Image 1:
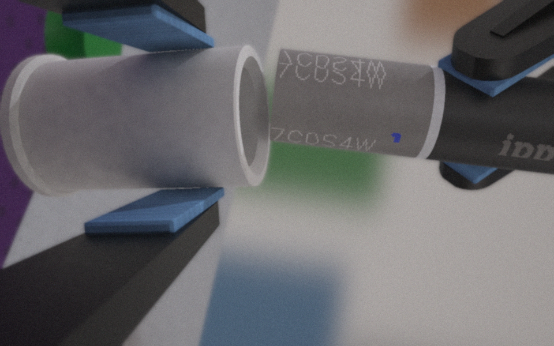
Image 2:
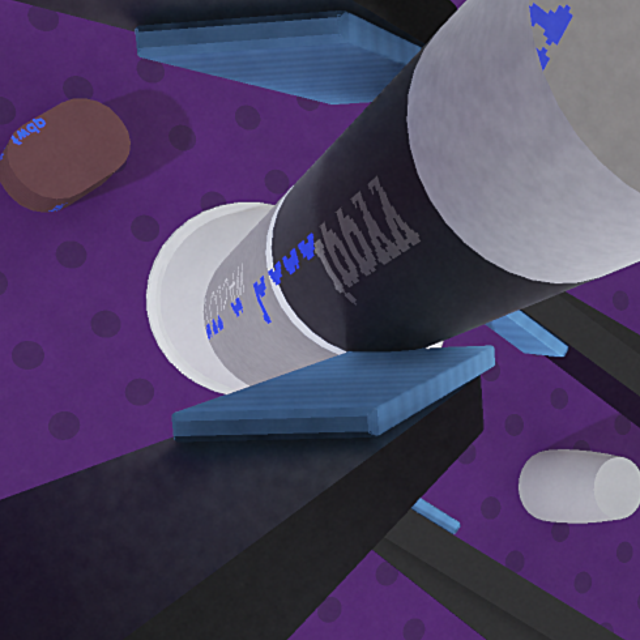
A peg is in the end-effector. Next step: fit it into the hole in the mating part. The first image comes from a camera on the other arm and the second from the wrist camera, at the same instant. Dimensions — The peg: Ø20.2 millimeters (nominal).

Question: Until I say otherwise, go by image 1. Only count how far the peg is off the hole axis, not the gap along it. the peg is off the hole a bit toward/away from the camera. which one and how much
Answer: away, 7 mm
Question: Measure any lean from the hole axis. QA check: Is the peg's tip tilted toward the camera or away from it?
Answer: The tip is tilted 8.5° toward the camera.
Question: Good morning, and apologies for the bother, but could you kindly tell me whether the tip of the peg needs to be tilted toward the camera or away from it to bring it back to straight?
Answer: Away
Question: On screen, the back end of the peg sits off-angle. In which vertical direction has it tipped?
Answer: Down
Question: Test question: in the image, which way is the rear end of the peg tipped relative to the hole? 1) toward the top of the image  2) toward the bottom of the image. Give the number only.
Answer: 2
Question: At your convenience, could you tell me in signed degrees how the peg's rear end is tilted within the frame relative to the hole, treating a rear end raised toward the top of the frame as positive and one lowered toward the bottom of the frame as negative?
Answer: -9.8°
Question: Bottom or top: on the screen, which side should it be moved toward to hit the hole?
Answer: bottom
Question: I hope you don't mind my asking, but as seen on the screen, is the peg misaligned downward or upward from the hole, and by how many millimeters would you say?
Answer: Upward, 4 mm
